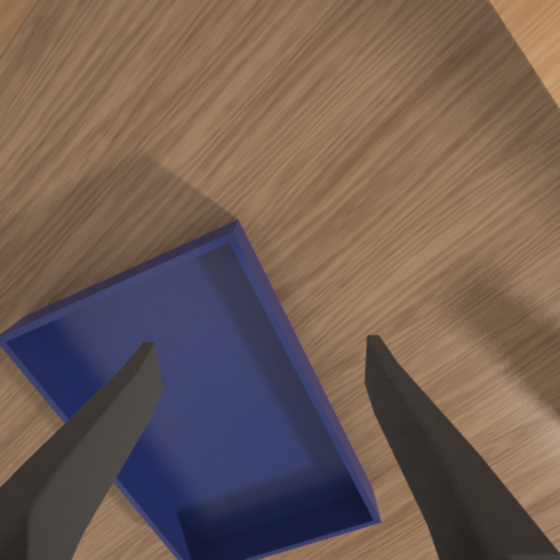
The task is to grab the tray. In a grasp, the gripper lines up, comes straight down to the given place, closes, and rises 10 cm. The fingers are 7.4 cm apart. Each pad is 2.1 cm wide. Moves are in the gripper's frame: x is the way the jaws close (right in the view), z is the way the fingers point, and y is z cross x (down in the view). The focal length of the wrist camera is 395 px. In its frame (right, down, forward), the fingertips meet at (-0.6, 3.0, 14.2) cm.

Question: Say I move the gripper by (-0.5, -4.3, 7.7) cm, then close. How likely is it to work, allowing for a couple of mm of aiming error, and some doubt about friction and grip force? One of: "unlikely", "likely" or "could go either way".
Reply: unlikely
